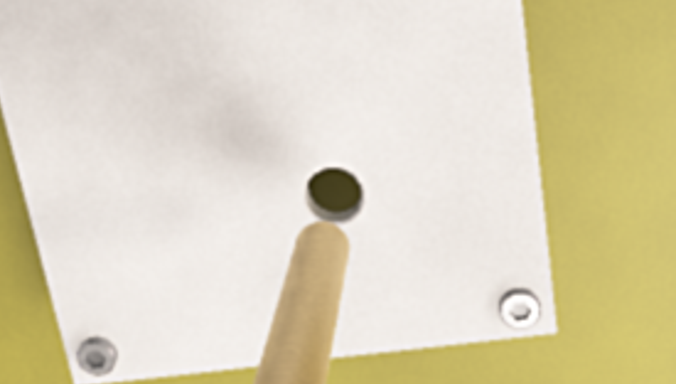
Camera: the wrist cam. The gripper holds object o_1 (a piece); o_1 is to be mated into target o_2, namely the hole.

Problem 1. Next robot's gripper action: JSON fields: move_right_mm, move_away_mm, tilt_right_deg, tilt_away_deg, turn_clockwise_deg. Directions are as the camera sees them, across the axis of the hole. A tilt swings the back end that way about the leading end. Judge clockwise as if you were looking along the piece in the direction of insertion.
{"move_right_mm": -0.2, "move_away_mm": -0.3, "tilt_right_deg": 0, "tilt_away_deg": 0, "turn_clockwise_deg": 0}
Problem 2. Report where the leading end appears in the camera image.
(322,247)
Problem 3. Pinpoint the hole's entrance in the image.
(333,195)
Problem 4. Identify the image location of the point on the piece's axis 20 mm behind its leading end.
(308,304)
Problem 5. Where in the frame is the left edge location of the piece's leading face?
(295,240)
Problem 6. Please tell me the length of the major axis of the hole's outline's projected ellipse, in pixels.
58
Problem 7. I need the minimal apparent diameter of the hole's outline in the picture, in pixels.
55
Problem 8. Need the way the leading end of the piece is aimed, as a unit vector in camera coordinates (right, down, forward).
[0.07, -0.37, 0.93]
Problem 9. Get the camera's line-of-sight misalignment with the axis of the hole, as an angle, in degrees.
20
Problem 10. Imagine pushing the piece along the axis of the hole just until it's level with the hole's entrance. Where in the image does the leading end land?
(333,198)
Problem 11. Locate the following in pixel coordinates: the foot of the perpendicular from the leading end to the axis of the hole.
(321,244)
